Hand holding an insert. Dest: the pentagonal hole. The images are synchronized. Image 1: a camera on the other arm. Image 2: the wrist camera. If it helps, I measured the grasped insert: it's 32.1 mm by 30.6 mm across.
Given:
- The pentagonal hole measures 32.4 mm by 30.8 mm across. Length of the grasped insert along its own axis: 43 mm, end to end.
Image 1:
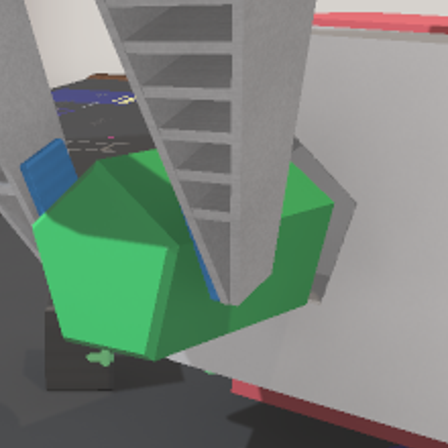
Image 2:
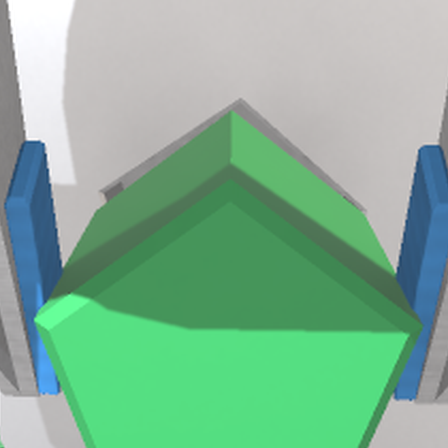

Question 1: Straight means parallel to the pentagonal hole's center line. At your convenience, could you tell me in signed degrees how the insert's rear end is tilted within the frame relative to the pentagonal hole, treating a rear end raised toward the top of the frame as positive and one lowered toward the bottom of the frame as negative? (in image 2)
-2°

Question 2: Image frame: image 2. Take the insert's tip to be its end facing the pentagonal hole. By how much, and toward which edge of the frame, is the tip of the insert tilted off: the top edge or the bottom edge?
2° toward the top edge

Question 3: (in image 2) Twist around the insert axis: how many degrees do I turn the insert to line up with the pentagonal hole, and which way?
3°, clockwise
